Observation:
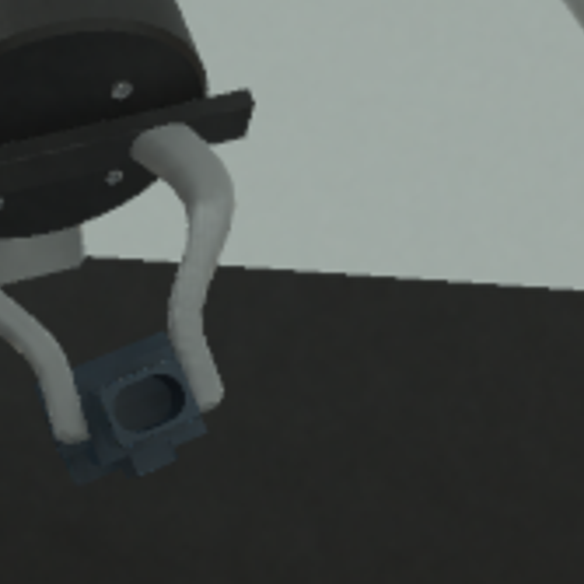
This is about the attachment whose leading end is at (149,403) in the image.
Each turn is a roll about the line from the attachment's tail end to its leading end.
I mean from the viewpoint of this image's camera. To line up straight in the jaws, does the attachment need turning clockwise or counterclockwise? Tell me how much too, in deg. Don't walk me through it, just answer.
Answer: 8.5° clockwise
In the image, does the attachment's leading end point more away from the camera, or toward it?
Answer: toward
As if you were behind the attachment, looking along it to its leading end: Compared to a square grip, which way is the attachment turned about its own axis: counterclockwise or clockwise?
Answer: clockwise
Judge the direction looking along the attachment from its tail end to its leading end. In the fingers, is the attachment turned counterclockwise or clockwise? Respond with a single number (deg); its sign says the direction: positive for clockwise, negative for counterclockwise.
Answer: 8.5
